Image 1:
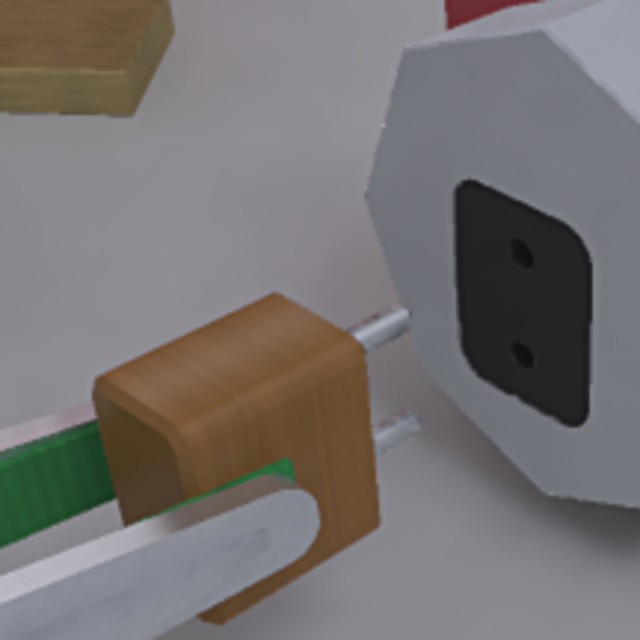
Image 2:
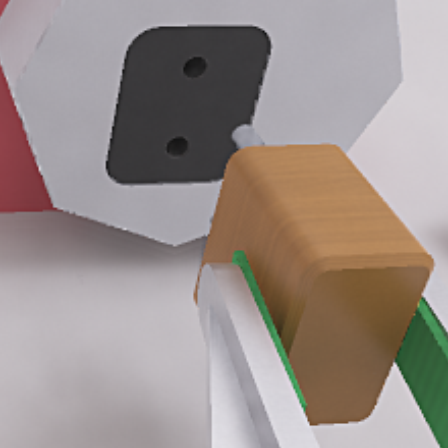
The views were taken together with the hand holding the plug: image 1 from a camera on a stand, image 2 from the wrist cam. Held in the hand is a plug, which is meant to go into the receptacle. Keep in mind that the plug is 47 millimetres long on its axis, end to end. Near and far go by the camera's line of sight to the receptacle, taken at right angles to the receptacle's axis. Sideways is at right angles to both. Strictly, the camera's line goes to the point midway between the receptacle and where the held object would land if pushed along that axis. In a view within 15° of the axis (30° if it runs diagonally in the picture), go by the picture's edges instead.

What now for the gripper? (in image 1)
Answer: It's lined up and straight, so slide it straight in.

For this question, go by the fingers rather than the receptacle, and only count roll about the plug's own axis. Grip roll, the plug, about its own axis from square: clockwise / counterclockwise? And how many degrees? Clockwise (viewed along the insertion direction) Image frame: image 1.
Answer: 3 deg clockwise
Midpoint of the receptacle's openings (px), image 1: (521, 307)
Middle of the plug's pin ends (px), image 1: (408, 369)
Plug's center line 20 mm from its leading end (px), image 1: (306, 425)
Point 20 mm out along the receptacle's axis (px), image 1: (430, 356)
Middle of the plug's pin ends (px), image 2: (230, 176)
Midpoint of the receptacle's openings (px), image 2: (186, 109)
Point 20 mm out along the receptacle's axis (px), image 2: (221, 162)
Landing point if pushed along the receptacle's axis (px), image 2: (186, 109)
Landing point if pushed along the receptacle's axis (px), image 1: (521, 307)
